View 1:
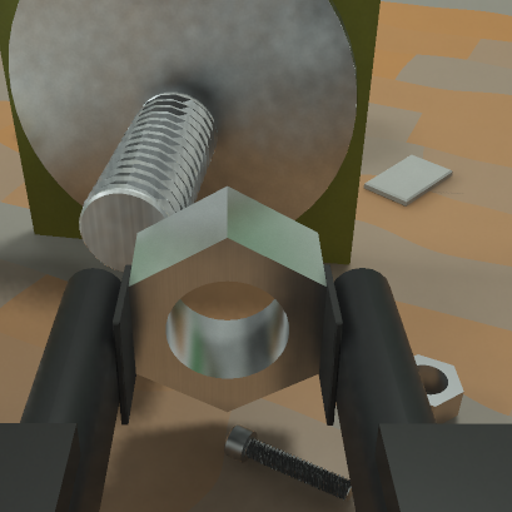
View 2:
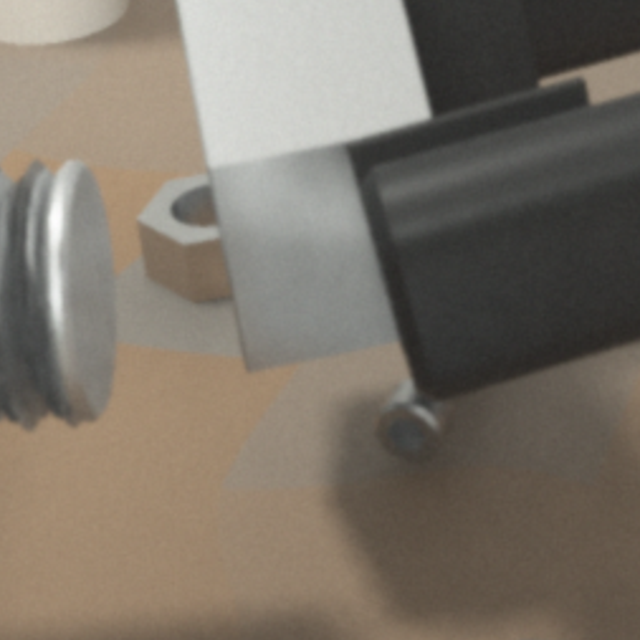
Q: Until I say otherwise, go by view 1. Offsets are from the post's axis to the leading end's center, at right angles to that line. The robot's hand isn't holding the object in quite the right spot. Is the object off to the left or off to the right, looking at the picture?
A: It's off to the right.
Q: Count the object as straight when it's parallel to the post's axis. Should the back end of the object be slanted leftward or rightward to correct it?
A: It should be slanted leftward.
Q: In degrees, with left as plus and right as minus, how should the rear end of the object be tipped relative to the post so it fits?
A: +9°
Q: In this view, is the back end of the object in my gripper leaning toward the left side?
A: No
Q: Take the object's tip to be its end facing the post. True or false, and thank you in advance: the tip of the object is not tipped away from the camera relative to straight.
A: False
